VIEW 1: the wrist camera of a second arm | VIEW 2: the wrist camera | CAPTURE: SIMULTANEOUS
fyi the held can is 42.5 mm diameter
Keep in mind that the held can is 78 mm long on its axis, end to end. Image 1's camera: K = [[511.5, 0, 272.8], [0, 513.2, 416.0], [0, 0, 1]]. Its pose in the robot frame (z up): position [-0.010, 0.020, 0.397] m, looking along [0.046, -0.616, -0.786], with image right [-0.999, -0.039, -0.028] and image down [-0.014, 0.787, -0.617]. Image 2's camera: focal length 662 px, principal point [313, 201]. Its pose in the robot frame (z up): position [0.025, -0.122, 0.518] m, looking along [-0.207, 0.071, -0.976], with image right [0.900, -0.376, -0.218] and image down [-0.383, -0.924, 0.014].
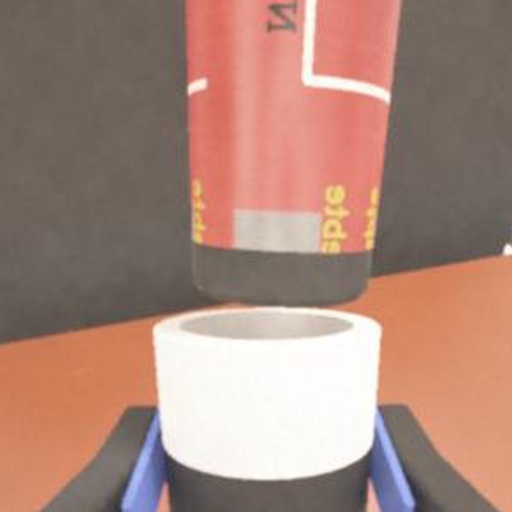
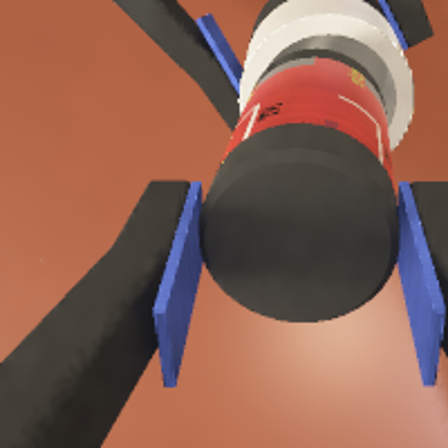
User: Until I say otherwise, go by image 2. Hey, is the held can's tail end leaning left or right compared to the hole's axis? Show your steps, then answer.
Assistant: Leading end at [316, 114]
50 mm back along its center line: [306, 185]
If it were straight, that would be at [320, 193]
The difference has a component of 13.8 px left
At about 4.08 px/mm, that's 13.8 / 4.08 = 3.4 mm
Its tail end leans asin(3.4 / 50) = 4° that way, so its leading end points right
So: Left
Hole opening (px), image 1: [267, 323]
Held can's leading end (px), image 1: [280, 291]
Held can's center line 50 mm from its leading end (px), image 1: [291, 48]
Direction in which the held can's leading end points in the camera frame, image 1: [-0.04, 0.91, 0.41]
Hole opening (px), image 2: [327, 102]
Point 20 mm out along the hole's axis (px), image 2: [329, 128]
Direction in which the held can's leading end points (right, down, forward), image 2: [0.06, -0.46, 0.88]
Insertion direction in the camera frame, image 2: [-0.02, -0.50, 0.86]
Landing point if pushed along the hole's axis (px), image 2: [316, 104]
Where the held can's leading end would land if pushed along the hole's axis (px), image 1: [280, 324]
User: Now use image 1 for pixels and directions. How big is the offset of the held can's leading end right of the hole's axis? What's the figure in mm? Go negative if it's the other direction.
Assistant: 3.4
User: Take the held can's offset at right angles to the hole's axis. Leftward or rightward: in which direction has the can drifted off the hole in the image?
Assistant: Rightward
